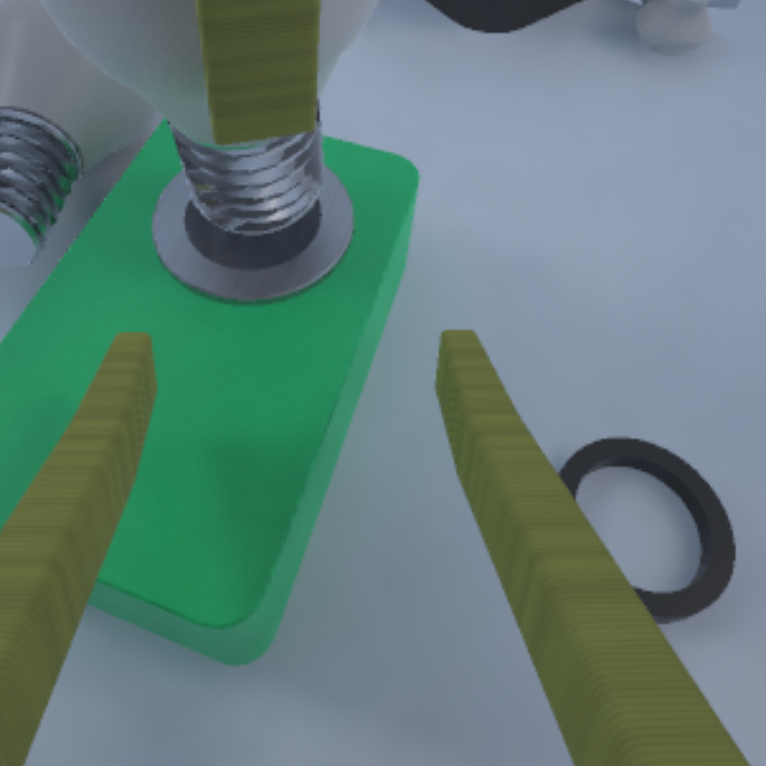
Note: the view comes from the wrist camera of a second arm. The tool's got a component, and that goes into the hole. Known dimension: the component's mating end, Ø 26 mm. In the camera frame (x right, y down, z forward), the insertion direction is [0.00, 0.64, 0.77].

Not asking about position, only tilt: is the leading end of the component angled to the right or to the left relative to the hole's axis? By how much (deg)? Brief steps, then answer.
Leading end at [257, 181]
10 mm back along its center line: [251, 147]
If it were straight, that would be at [253, 143]
The difference has a component of 2.9 px to the left
At about 5.58 px/mm, that's 2.9 / 5.58 = 0.5 mm
Its rear end leans asin(0.5 / 10) = 3° that way, so its leading end points to the right
=> right, 3 degrees
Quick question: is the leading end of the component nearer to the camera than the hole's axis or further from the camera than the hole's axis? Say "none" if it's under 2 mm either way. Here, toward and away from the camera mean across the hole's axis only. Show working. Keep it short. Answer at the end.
Leading end at [257, 181], hole at [253, 214]
Gap along the axis ≈ 9.0 mm
Pushed straight in, it lands at [260, 211]
Its miss has a component of 1.8 px further from the camera
Scale that way ≈ 3.82 px/mm
Offset = 1.8 / 3.82 = 0.5 mm
=> none
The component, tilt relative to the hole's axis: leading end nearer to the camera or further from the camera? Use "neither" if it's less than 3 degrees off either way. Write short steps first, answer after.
Leading end at [257, 181]
10 mm back along its center line: [251, 147]
If it were straight, that would be at [253, 143]
The difference has a component of 3.7 px nearer to the camera
At about 3.93 px/mm, that's 3.7 / 3.93 = 0.9 mm
Its rear end leans asin(0.9 / 10) = 5° that way, so its leading end points further from the camera
=> further
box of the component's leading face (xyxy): [196, 134, 318, 233]
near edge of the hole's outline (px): [258, 269]
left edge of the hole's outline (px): [184, 220]
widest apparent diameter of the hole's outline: 137 px
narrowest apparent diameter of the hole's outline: 104 px
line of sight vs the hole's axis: 40 degrees
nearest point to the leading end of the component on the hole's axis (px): [250, 183]
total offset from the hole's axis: 1.5 mm
